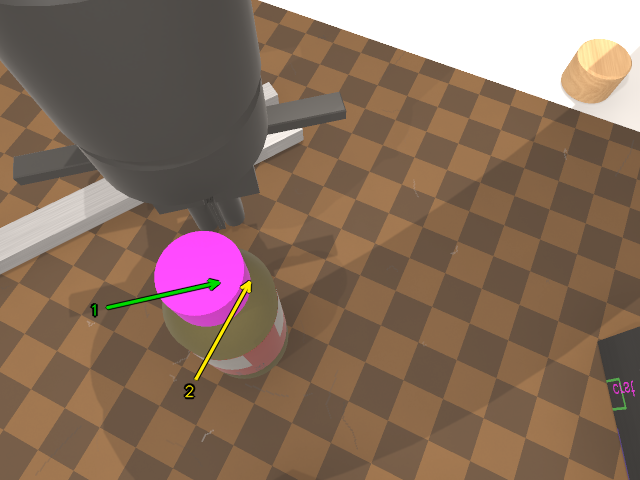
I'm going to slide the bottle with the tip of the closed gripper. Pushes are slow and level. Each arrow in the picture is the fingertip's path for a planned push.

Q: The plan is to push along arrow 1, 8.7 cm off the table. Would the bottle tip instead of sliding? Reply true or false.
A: true
